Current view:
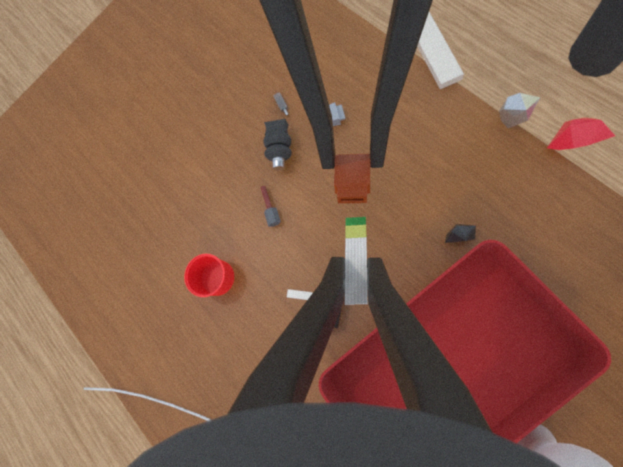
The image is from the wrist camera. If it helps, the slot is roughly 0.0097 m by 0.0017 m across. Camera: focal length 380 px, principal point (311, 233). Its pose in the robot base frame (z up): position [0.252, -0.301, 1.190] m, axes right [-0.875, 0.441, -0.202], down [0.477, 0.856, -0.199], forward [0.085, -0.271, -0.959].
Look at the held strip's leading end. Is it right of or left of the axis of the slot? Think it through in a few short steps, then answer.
Tip at (355, 217), slot at (352, 200)
Gap along the axis ≈ 8.9 mm
Pushed straight in, it lands at (355, 200)
Its miss has a component of 3.8 px right
Scale that way ≈ 2.3 px/mm
Offset = 3.8 / 2.3 = 1.7 mm
Answer: Right

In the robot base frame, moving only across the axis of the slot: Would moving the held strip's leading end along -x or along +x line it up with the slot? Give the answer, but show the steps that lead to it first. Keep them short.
Move right ≈ -1.6 mm, along [-0.87, 0.48, -0.10]
Move farther from the camera ≈ 0.0 mm, along [0.23, 0.22, -0.95]
x: -1.6 × -0.87 + 0.0 × 0.23 = 1.4 mm
Answer: +x

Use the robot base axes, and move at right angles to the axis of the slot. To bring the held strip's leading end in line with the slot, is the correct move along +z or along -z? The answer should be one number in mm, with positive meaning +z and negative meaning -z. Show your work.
Move right ≈ -1.6 mm, along [-0.87, 0.48, -0.10]
Move farther from the camera ≈ 0.0 mm, along [0.23, 0.22, -0.95]
z: -1.6 × -0.1 + 0.0 × -0.95 = 0.2 mm
Answer: 0.2

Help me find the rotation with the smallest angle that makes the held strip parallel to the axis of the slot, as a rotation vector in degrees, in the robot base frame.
[0, 0, -1]

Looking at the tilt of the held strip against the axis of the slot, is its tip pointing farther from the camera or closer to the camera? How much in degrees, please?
0°

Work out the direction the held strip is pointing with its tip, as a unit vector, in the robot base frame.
[-0.42, -0.85, -0.30]
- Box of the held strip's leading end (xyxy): [345, 216, 365, 218]
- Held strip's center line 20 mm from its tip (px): (355, 260)
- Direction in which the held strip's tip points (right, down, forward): [0.05, -0.87, 0.49]
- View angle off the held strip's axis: 58°
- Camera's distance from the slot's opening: 16.8 cm
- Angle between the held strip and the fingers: 43°
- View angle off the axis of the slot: 56°
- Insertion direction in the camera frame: [0.06, -0.87, 0.49]
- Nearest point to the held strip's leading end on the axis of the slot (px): (351, 217)
